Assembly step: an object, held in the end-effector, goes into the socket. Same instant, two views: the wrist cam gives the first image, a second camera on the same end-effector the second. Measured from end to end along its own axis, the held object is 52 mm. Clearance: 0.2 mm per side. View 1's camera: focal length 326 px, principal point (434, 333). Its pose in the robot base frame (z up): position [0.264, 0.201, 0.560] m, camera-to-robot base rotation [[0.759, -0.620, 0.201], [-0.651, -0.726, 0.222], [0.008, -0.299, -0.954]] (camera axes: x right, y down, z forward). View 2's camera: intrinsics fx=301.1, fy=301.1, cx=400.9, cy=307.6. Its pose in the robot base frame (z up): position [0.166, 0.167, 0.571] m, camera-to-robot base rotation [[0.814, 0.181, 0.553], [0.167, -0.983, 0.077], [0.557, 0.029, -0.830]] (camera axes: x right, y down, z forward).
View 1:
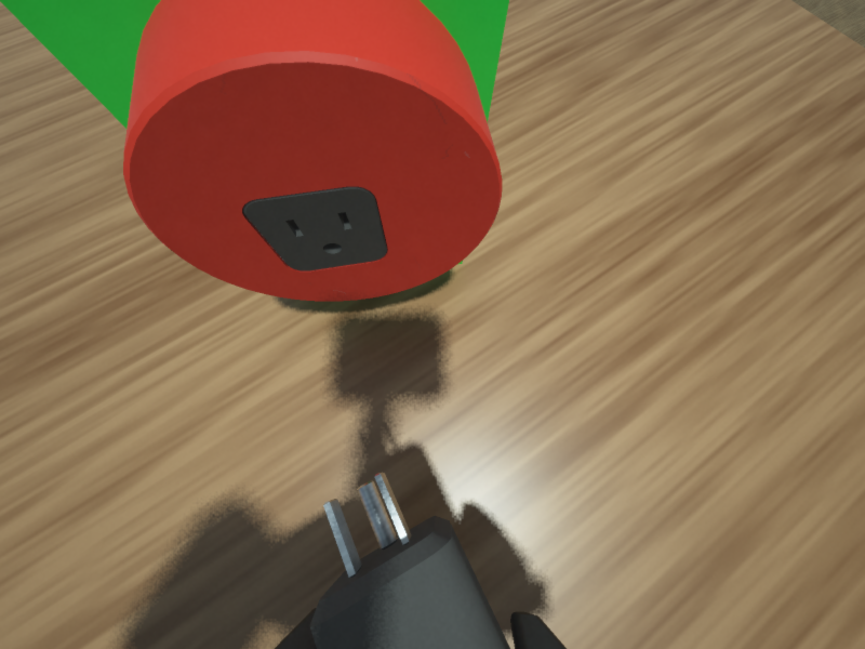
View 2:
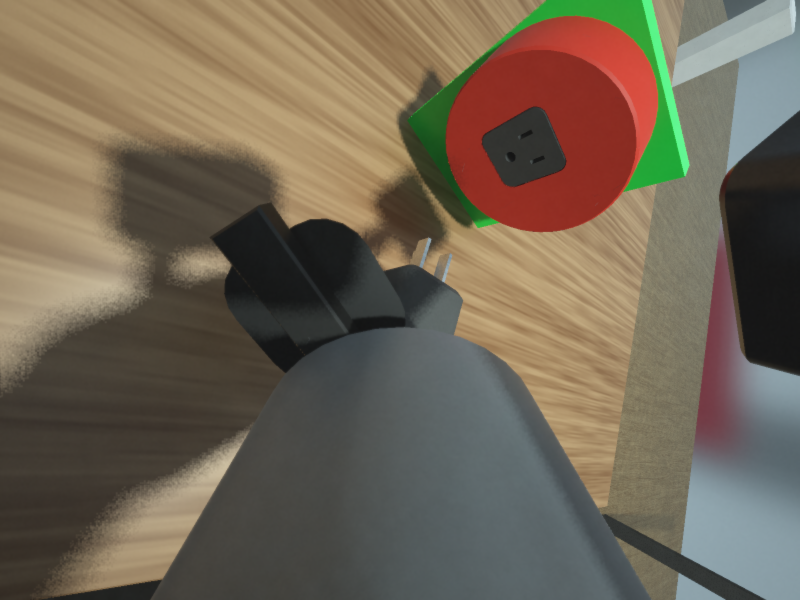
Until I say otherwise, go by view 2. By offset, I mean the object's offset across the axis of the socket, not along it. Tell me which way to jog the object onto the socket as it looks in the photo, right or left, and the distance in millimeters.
Right, 7.4 millimeters

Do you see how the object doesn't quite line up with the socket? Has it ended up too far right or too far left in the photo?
It's ended up too far left.

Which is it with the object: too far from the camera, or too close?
Too far from the camera, 12.6 mm.

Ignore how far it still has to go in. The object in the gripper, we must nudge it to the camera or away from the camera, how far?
To the camera, 12.6 mm.

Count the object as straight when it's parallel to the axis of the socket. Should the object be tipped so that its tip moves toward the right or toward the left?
Its tip should move toward the right.

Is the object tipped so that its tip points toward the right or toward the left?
Its tip points toward the left.

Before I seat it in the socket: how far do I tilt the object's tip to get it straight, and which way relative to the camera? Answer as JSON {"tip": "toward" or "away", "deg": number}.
{"tip": "away", "deg": 4}

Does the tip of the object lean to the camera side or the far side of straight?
It leans to the camera side, by 4°.
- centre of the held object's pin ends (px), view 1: (359, 485)
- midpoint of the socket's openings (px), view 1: (326, 236)
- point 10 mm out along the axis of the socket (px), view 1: (329, 269)
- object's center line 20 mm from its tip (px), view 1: (393, 568)
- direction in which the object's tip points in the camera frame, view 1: [-0.47, -0.82, 0.34]
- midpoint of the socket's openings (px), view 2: (521, 152)
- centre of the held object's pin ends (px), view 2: (427, 249)
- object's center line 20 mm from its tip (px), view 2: (414, 291)
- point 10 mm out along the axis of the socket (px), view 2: (512, 164)
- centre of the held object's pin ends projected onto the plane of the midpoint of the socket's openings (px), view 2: (494, 162)
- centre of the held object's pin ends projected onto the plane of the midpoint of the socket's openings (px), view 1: (337, 264)
